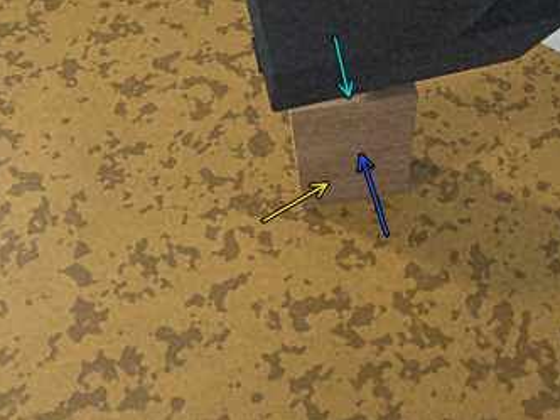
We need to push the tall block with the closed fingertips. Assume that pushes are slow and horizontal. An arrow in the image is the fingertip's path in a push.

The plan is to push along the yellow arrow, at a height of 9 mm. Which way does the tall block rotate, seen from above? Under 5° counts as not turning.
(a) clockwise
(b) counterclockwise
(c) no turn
c
